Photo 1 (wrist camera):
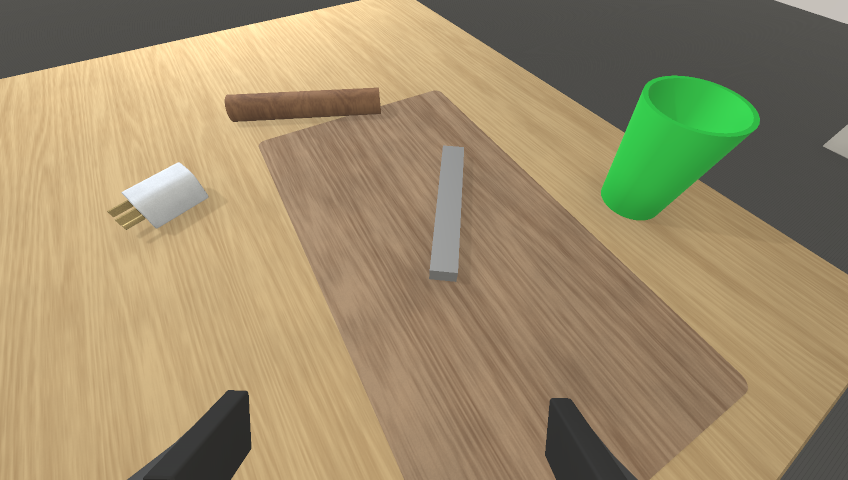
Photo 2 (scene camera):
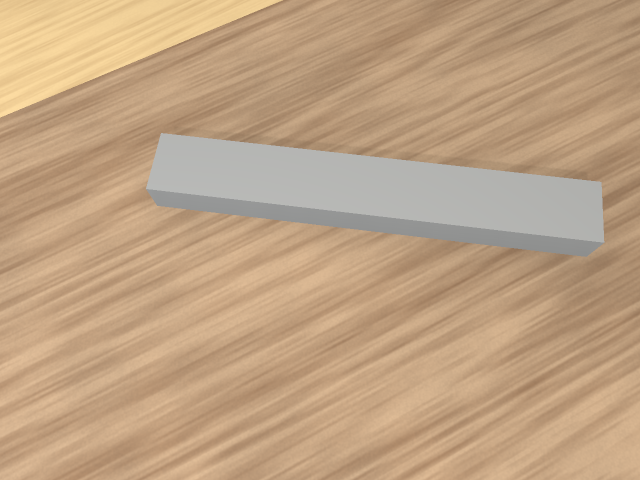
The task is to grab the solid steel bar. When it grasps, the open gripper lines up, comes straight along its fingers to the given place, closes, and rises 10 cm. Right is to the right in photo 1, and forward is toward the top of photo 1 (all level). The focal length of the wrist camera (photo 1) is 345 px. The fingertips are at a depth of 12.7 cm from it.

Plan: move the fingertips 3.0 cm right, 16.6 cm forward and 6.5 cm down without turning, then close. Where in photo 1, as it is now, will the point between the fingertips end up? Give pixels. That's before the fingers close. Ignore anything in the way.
(448, 206)

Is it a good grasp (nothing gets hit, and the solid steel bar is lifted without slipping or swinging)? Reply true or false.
true

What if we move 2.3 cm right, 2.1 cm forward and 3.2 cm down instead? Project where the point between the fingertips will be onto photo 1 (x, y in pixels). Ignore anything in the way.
(452, 386)

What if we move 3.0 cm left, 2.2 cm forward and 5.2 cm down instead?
(346, 393)

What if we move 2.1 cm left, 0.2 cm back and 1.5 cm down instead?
(347, 434)

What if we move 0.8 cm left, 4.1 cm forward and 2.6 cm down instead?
(389, 339)
